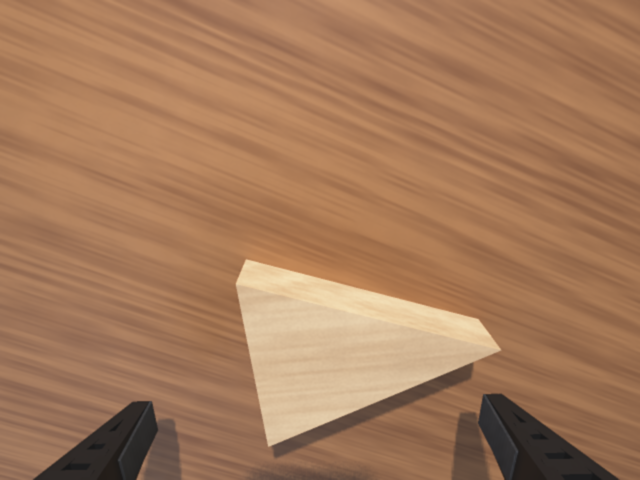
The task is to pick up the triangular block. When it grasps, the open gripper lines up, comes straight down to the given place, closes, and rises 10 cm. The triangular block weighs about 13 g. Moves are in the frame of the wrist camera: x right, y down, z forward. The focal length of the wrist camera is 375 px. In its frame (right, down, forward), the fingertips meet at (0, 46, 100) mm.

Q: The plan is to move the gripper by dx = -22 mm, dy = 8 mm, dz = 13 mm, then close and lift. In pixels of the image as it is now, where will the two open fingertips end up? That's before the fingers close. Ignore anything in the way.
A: (100, 422) and (388, 416)

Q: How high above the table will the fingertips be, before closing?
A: 3 mm

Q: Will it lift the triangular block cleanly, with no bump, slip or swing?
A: No
